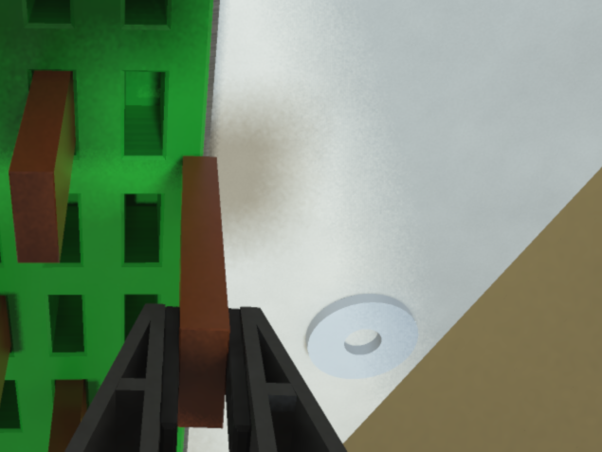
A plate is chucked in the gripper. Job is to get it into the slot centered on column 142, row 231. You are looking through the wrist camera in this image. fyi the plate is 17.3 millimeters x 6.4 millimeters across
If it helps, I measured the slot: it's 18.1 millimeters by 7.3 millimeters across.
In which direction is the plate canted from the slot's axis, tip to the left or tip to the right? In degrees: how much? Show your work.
Tip at (198, 195)
30 mm back along its center line: (200, 292)
If it were straight, that would be at (211, 311)
The difference has a component of 10.6 px to the left
At about 6.33 px/mm, that's 10.6 / 6.33 = 1.7 mm
Its rear end leans asin(1.7 / 30) = 3° that way, so its tip points to the right
Answer: 3° right
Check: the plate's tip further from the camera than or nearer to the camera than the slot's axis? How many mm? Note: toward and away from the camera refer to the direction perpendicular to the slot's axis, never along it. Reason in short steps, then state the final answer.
Tip at (198, 195), slot at (142, 231)
Gap along the axis ≈ 1.4 mm
Pushed straight in, it lands at (197, 190)
Its miss has a component of 37.2 px nearer to the camera
Scale that way ≈ 3.93 px/mm
Offset = 37.2 / 3.93 = 9.5 mm
Answer: 9.5 mm nearer
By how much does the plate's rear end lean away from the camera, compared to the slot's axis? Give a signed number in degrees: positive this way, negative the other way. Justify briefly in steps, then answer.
If it were straight, the plate would be seen about 38° from end-on
It's seen about 30° from end-on
Its rear end leans 38 - 30 = 8° nearer to the camera, so its tip points further from the camera
Answer: -8
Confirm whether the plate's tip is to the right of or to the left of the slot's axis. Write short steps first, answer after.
Tip at (198, 195), slot at (142, 231)
Gap along the axis ≈ 1.4 mm
Pushed straight in, it lands at (197, 190)
Its miss has a component of 57.6 px to the right
Scale that way ≈ 5.02 px/mm
Offset = 57.6 / 5.02 = 11.5 mm
Answer: right
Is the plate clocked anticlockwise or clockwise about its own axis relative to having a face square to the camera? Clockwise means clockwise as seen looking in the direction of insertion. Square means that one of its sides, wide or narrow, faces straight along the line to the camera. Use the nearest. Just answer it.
clockwise
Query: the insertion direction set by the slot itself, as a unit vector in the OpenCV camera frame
[-0.04, -0.52, 0.86]
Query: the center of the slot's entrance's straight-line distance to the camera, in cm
15.0 cm
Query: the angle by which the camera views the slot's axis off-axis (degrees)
40
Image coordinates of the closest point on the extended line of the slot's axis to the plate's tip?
(142, 236)
